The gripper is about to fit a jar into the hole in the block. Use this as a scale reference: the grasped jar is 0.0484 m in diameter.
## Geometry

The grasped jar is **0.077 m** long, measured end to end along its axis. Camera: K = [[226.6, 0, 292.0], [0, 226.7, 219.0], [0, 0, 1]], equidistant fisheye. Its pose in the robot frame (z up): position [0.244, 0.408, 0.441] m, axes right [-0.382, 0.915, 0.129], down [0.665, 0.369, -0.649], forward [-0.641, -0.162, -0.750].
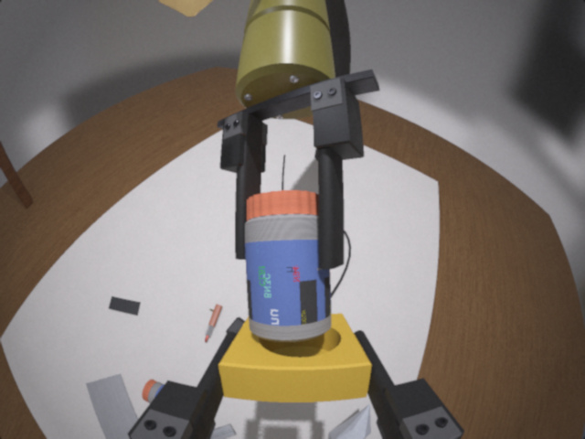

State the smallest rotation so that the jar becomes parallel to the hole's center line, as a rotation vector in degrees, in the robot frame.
[-3, 4, -1]

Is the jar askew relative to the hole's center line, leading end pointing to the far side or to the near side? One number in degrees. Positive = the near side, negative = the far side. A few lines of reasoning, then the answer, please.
If it were straight, the jar would be seen about 66° from end-on
It's seen about 71° from end-on
Its back end leans 71 - 66 = 5° to the far side, so its leading end points to the near side
So: +5

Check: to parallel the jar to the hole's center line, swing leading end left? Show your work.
Leading end at (290, 328)
50 mm back along its center line: (287, 245)
If it were straight, that would be at (289, 245)
The difference has a component of 2.8 px left
At about 1.75 px/mm, that's 2.8 / 1.75 = 1.6 mm
Its back end leans asin(1.6 / 50) = 2° that way, so its leading end points right
So: yes

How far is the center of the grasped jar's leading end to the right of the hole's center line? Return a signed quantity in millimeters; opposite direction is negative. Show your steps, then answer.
Leading end at (290, 328), hole at (299, 336)
Gap along the axis ≈ 6.4 mm
Pushed straight in, it lands at (290, 337)
Its miss has a component of 9.3 px left
Scale that way ≈ 1.66 px/mm
Offset = 9.3 / 1.66 = 5.6 mm
So: -5.6

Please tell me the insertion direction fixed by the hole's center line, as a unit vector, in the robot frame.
[0.70, 0.39, -0.60]
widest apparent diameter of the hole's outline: 83 px
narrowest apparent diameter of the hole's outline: 35 px
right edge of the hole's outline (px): (340, 335)
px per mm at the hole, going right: 1.7
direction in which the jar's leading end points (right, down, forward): [0.04, 0.99, -0.15]
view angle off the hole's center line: 64°
